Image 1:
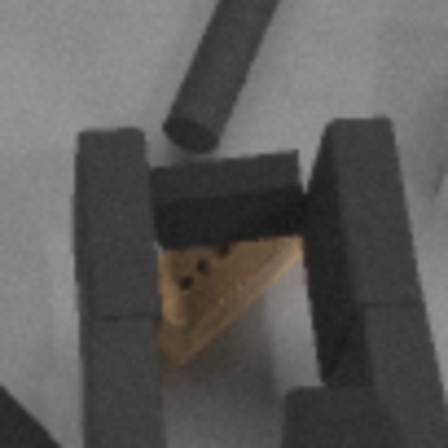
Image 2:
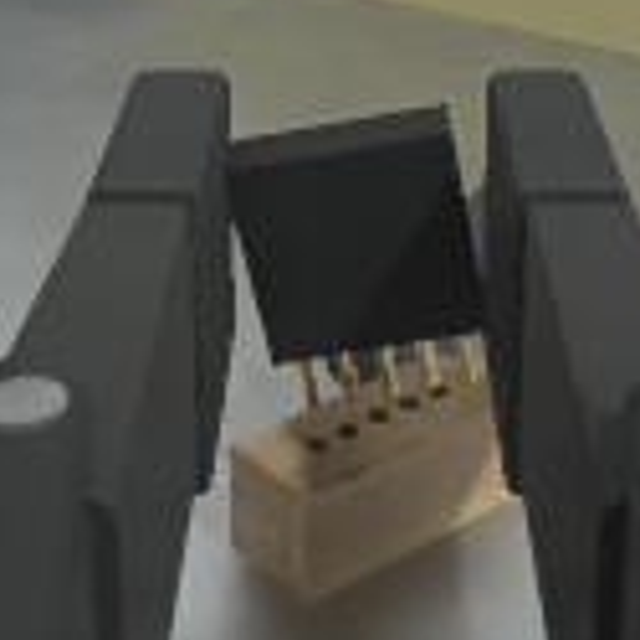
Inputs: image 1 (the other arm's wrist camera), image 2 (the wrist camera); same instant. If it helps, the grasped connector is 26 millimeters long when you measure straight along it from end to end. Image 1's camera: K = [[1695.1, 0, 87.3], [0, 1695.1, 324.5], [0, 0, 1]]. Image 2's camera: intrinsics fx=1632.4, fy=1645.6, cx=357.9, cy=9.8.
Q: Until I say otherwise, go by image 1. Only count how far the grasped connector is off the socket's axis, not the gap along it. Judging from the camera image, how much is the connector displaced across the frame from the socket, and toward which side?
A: 1 mm toward the right
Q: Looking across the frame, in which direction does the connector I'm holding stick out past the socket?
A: To the right.
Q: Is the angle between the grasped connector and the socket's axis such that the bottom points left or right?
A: right
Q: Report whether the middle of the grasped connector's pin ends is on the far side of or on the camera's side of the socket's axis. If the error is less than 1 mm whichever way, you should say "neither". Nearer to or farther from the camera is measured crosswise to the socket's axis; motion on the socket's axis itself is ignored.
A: neither
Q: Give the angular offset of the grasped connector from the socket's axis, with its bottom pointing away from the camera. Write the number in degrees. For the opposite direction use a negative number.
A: 13
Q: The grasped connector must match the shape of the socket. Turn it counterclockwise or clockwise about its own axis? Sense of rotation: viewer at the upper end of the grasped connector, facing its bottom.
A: counterclockwise
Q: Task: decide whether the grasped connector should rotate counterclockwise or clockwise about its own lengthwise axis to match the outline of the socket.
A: counterclockwise
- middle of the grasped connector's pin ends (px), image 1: [233, 241]
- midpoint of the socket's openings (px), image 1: [222, 250]
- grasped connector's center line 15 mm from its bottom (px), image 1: [226, 206]
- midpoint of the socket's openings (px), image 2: [378, 416]
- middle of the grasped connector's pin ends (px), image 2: [392, 390]
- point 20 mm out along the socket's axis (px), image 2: [379, 203]
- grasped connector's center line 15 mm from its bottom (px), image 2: [360, 249]
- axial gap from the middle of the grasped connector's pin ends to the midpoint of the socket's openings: 3 mm
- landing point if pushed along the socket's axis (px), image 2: [392, 416]
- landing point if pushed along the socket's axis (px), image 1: [231, 250]
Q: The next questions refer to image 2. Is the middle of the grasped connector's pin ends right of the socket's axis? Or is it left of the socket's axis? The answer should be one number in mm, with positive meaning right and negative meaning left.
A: 1
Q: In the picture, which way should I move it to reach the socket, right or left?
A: left
